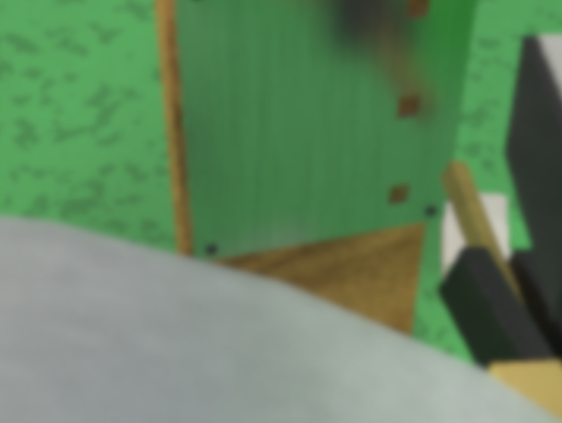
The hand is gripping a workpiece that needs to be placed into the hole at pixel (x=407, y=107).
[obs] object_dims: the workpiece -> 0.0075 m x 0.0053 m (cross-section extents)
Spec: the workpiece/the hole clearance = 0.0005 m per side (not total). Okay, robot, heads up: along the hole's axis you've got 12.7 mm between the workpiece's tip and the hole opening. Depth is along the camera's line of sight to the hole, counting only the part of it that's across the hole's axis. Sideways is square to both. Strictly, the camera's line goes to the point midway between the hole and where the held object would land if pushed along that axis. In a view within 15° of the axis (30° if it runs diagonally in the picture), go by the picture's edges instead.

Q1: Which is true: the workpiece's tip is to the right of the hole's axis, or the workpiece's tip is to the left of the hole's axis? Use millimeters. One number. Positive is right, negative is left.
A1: 4.0
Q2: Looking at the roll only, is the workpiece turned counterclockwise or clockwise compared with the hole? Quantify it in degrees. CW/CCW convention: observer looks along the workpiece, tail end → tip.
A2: Unclear from this view: probably between 41 deg clockwise and 1 deg counterclockwise. I'd look again from closer, or from another side.
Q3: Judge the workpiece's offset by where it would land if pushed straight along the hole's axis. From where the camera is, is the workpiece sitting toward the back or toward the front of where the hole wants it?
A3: back
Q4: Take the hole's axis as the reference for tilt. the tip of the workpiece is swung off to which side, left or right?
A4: right
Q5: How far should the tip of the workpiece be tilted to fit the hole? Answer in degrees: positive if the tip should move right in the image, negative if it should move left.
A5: -4°
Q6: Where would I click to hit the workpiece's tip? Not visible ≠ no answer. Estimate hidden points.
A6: (453, 170)
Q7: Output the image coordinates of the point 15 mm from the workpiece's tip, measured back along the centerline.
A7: (467, 206)
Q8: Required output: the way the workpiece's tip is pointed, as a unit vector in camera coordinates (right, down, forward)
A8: [-0.15, -0.66, 0.74]
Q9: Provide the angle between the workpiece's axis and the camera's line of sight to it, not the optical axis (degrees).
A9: 49
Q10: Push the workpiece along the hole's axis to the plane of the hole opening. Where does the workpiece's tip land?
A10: (439, 141)
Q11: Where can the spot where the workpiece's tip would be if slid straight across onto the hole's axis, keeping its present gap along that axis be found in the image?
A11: (421, 135)
